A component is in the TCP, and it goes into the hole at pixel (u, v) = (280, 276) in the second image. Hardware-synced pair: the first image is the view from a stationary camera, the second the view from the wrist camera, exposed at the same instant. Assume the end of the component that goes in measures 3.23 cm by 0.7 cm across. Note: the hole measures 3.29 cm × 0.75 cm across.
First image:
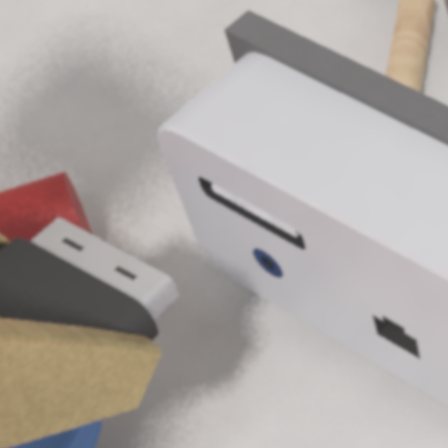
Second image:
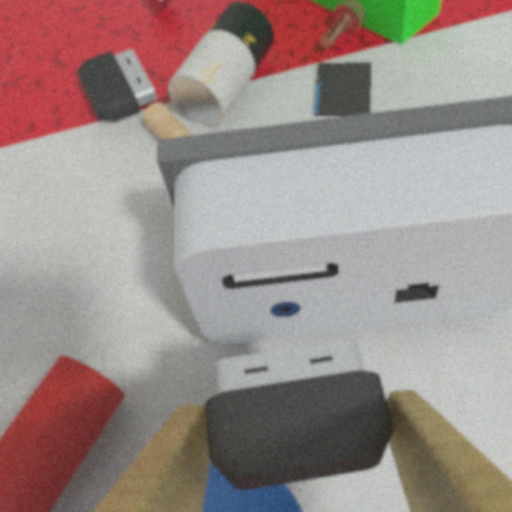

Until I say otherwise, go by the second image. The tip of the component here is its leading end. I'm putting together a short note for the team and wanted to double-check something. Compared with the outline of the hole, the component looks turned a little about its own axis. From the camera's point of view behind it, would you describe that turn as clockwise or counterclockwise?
Clockwise

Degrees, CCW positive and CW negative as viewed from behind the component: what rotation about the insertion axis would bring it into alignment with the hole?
2°

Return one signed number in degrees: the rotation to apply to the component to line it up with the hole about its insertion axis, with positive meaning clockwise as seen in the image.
-2

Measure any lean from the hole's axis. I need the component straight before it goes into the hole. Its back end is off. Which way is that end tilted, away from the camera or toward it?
Toward the camera.

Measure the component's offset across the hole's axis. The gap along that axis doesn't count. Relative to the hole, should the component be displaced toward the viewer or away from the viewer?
Away from the viewer

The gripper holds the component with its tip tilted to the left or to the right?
The tip is tilted to the left.

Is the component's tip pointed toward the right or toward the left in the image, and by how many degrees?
Toward the left, 4°
